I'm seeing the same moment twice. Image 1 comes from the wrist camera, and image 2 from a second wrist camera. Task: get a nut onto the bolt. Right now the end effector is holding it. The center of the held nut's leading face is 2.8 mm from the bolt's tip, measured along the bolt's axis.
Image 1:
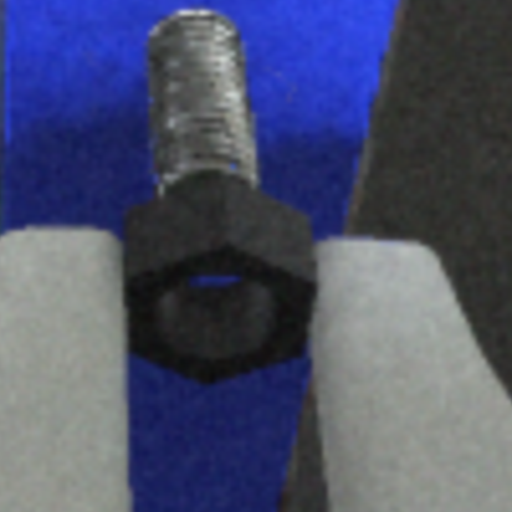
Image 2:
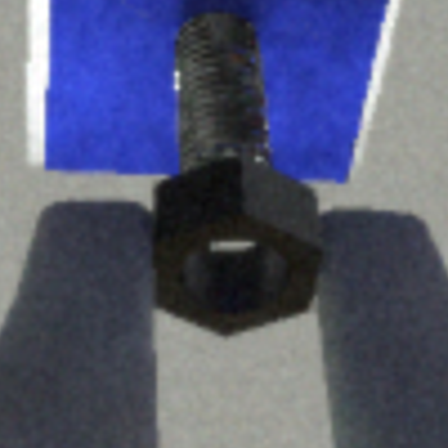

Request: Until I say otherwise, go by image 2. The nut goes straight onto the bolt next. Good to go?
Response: Yes. It's lined up and straight, so push it straight on.
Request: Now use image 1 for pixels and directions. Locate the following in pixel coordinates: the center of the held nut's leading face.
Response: [211, 244]
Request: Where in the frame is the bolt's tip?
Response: [208, 204]
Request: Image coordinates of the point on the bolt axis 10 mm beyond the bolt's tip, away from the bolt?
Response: [220, 348]
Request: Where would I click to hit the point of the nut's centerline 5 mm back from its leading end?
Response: [217, 316]
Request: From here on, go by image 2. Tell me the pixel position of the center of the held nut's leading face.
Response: [229, 213]
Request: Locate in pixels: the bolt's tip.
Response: [226, 182]
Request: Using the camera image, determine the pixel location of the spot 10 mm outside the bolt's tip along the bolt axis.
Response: [236, 308]
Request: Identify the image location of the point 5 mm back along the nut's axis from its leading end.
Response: [234, 277]
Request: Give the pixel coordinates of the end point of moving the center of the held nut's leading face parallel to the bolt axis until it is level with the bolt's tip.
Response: [227, 180]
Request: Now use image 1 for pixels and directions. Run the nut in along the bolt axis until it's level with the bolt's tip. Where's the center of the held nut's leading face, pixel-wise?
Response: [207, 206]
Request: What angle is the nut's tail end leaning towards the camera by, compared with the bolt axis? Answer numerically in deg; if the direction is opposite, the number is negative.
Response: 0
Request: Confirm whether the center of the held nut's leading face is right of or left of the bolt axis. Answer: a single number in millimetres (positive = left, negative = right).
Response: 0.0
